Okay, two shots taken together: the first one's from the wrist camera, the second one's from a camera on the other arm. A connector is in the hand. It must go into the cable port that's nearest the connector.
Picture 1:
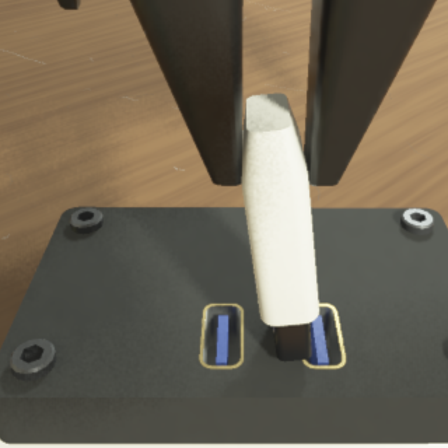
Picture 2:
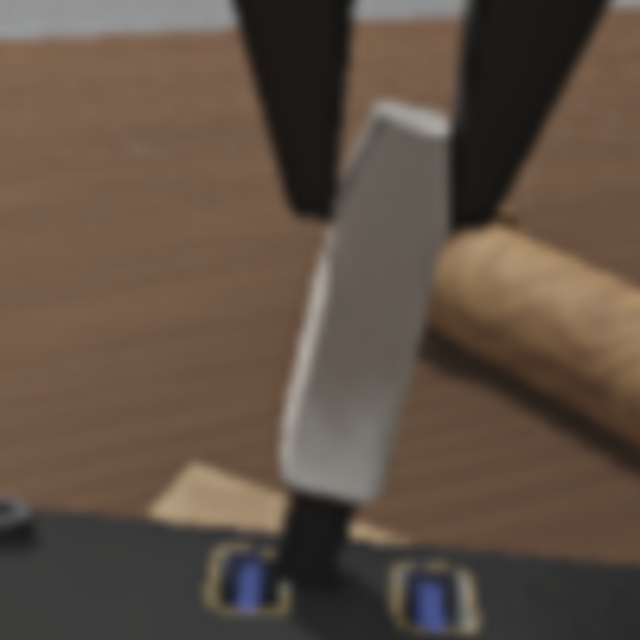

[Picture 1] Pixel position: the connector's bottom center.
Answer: [292, 330]
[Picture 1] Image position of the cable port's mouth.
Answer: [320, 334]
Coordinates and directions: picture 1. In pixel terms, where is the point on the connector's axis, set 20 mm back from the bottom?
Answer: [279, 218]
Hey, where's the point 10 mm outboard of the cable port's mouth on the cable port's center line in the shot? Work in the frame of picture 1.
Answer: [324, 281]
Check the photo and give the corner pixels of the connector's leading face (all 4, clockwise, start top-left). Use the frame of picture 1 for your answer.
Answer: [273, 304], [305, 301], [313, 360], [276, 363]
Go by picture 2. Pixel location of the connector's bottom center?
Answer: [306, 561]
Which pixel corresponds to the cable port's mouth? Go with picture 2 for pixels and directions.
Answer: [249, 580]
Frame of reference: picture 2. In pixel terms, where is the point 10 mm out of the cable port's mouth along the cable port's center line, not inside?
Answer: [260, 461]
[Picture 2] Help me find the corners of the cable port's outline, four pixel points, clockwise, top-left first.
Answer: [220, 548], [285, 554], [281, 614], [211, 607]
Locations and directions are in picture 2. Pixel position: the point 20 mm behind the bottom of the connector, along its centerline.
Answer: [363, 321]
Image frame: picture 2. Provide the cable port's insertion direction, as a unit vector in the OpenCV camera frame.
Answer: [-0.05, 0.94, 0.35]
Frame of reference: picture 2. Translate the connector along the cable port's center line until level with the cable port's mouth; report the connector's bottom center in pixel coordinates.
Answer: [304, 581]
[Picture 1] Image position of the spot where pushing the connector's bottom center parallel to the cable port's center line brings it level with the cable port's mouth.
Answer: [291, 338]
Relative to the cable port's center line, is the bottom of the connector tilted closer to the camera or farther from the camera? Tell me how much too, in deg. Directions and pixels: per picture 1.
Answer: 1 degree farther
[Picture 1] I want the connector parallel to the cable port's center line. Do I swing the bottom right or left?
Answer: left
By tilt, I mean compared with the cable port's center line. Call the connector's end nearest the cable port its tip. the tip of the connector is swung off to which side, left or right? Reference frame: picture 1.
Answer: right
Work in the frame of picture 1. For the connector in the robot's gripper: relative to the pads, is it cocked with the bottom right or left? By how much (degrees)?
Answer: 7 degrees right
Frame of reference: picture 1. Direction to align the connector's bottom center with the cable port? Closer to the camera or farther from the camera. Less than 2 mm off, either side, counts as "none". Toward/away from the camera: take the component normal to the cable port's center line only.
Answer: none
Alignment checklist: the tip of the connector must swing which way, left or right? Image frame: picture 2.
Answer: right
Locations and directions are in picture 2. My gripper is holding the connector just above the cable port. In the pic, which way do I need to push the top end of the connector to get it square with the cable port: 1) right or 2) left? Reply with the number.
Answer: 2
